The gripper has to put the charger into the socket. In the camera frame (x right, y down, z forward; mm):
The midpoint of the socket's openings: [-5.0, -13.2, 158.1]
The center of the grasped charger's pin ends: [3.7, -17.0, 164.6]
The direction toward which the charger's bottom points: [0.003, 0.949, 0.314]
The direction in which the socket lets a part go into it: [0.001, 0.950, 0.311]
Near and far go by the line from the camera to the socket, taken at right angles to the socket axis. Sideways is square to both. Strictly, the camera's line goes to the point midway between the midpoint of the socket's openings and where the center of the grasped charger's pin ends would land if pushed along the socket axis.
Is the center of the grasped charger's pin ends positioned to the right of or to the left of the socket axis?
Right
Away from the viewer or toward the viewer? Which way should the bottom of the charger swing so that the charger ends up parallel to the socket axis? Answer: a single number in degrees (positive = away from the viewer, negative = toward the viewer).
0
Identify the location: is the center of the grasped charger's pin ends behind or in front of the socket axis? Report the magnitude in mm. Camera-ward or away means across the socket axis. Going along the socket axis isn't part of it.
Behind, 7.3 mm
